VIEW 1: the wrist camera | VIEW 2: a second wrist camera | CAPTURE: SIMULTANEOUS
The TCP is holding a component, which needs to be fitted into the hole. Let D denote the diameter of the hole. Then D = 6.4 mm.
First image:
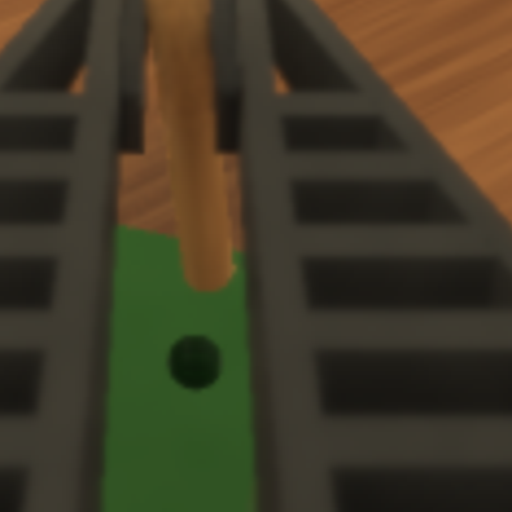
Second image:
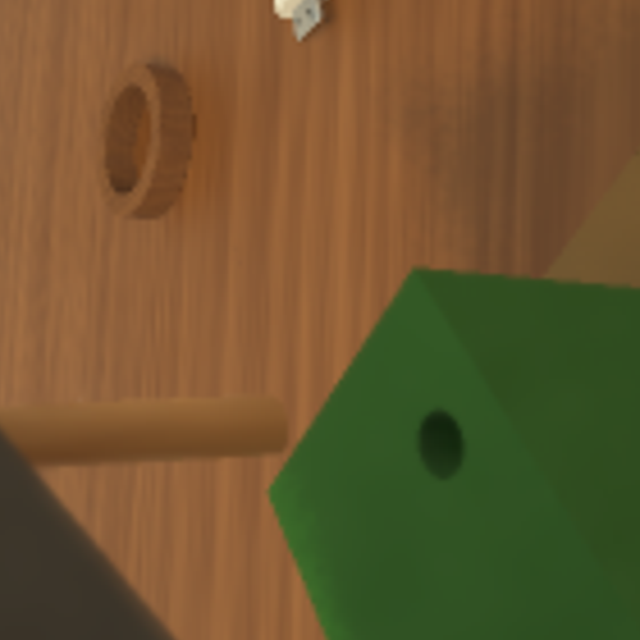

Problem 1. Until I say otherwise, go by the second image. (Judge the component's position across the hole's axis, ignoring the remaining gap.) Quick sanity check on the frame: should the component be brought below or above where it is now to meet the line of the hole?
Below

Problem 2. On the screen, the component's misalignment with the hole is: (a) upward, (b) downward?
(a) upward

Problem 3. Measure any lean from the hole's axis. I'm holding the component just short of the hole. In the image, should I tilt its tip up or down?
Down

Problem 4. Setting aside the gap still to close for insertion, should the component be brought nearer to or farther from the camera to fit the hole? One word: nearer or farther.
farther

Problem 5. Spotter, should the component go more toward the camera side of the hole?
No

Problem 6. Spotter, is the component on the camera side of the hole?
Yes
